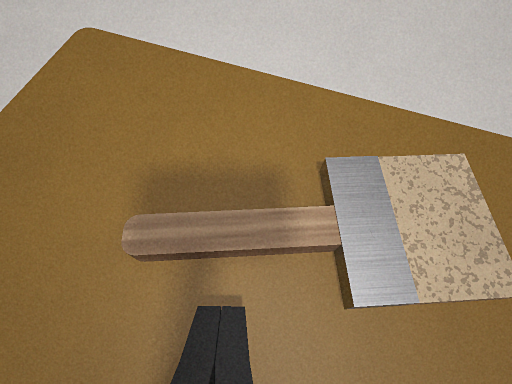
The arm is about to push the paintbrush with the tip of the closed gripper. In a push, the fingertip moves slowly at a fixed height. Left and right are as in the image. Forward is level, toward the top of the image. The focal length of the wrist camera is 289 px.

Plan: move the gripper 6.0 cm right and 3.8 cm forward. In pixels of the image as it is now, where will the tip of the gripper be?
(359, 226)

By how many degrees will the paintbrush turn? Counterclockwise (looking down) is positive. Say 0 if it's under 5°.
0
